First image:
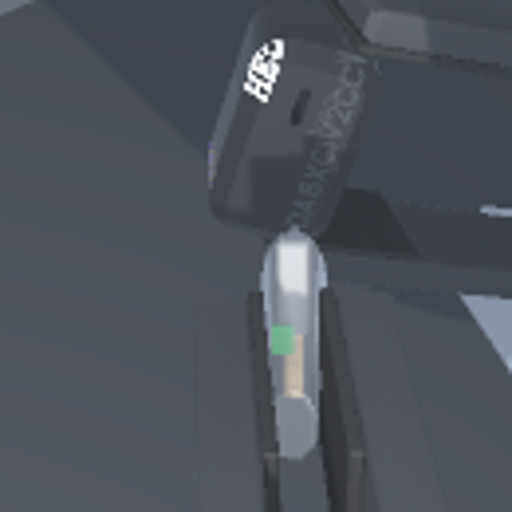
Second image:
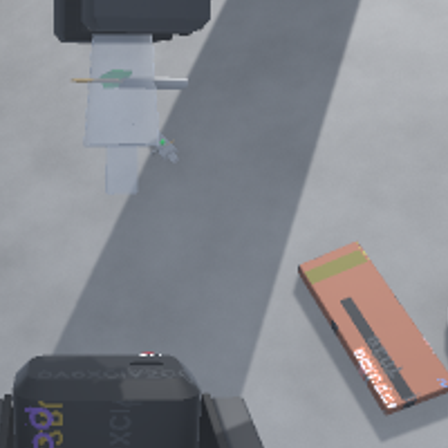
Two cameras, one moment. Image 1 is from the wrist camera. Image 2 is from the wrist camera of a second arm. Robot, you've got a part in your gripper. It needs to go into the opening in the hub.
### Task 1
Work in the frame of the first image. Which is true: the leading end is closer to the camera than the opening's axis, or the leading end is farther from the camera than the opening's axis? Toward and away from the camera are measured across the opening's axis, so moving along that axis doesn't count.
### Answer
Farther

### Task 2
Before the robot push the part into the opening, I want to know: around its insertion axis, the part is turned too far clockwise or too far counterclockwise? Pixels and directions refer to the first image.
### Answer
Too far counterclockwise

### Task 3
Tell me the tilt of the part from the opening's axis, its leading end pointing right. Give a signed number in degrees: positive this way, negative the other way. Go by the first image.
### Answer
3

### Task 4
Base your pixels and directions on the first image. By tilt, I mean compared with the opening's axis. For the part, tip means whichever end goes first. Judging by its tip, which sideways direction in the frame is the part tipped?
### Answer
Right

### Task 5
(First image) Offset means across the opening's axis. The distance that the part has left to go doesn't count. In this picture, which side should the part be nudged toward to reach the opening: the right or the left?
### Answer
It should be nudged toward the right.
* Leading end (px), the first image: [294, 245]
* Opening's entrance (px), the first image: [300, 106]
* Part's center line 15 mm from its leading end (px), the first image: [293, 326]
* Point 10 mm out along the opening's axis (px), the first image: [305, 143]
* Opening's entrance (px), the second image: [146, 363]
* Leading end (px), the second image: [121, 194]
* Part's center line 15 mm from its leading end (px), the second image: [122, 89]
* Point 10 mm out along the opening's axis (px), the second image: [147, 302]
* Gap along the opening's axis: 27 mm
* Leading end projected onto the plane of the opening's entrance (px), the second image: [119, 362]
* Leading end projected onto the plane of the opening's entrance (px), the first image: [283, 133]
